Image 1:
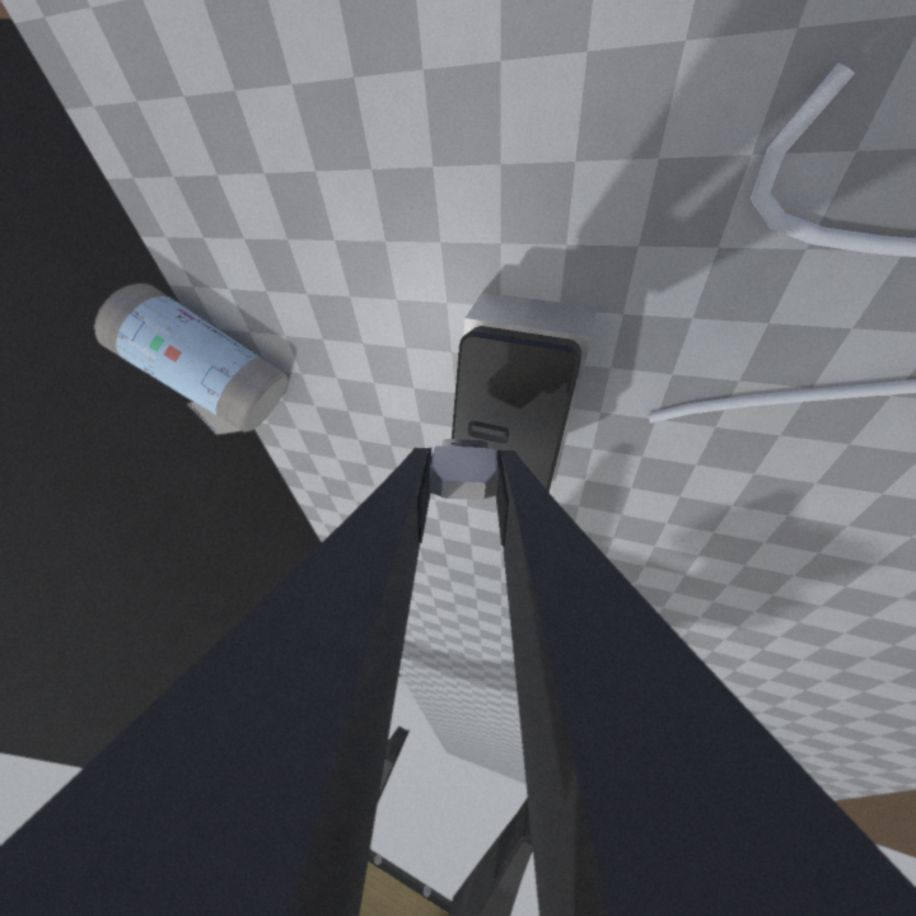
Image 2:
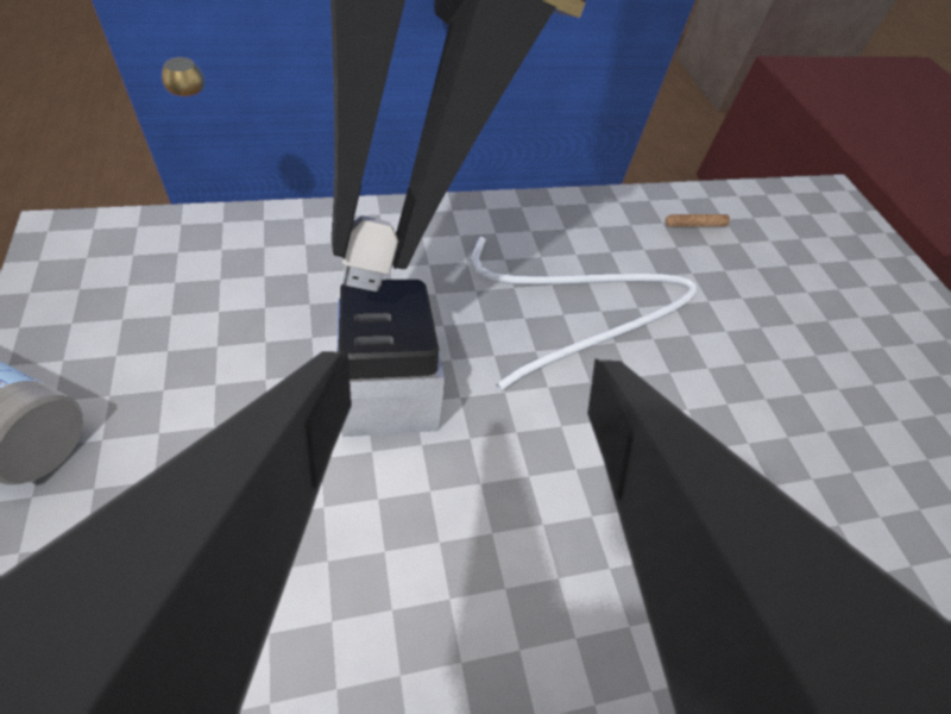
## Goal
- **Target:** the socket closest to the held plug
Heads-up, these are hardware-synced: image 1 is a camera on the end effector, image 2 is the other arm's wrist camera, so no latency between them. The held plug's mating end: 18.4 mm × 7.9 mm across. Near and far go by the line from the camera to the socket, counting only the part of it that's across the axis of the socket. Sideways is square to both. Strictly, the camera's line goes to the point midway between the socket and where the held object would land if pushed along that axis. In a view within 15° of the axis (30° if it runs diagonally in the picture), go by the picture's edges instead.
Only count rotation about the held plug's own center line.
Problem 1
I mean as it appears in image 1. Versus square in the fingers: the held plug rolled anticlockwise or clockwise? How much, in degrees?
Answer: 1° clockwise
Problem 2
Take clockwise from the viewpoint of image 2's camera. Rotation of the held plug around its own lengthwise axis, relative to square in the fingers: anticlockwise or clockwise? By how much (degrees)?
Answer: 1° clockwise
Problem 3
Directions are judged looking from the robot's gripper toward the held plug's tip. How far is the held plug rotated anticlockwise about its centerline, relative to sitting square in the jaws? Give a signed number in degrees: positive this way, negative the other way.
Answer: -1
